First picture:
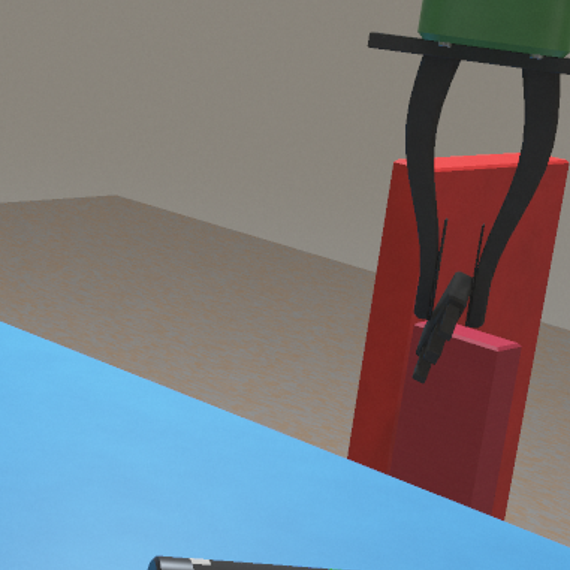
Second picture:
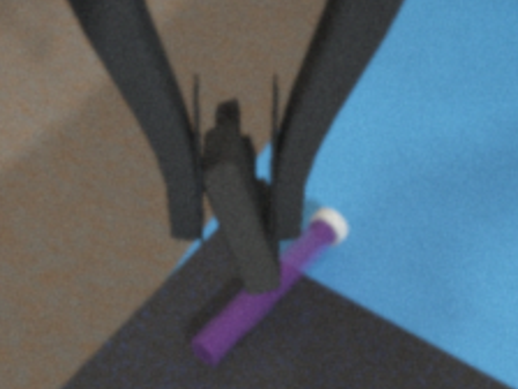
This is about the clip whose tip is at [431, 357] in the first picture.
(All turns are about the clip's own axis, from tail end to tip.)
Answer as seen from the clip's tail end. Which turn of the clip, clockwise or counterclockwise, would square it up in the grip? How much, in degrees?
19.1 degrees clockwise
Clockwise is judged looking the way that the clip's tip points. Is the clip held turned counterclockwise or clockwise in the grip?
counterclockwise
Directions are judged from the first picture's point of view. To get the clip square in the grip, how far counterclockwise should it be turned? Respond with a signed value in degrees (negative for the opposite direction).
19.1
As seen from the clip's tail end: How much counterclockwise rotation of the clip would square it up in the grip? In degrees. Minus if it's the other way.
-19.1
